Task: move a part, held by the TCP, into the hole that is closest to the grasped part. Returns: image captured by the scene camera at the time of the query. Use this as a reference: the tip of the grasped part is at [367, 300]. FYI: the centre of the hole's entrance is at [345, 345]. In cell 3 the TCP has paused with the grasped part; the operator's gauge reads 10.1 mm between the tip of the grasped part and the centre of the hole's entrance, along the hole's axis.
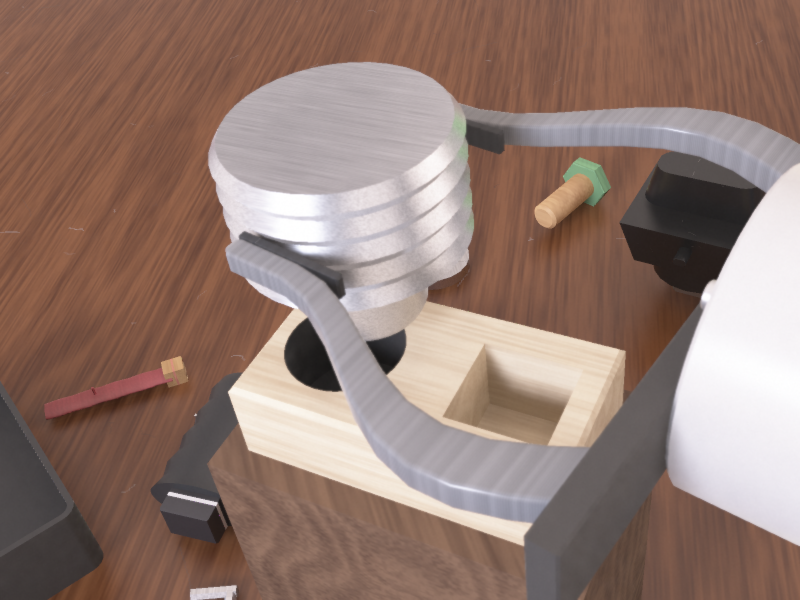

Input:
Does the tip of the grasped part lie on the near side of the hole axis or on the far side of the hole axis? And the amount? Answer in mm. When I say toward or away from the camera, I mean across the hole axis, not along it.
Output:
far side, 4 mm
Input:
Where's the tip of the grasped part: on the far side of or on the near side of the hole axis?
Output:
far side
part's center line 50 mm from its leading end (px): [336, 136]
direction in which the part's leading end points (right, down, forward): [0.12, 0.73, 0.67]
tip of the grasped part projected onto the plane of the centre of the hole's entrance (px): [372, 328]
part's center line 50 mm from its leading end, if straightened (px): [336, 136]
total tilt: 0°
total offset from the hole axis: 9 mm
